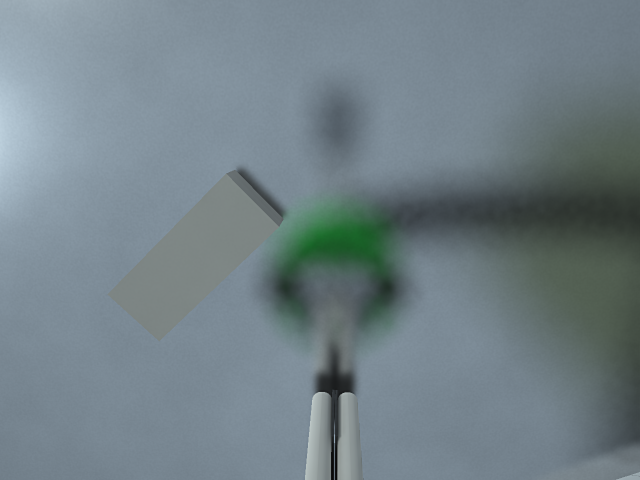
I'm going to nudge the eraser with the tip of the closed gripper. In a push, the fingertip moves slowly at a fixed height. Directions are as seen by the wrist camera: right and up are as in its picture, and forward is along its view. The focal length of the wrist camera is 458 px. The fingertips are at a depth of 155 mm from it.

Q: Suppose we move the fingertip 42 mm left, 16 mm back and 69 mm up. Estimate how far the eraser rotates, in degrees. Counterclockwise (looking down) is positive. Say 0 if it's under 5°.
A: 47

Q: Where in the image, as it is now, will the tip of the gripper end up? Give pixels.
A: [199, 209]

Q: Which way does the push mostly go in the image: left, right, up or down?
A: up

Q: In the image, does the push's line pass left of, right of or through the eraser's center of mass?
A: Right of it

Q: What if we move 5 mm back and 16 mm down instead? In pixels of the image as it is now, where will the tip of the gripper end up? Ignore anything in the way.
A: [335, 470]
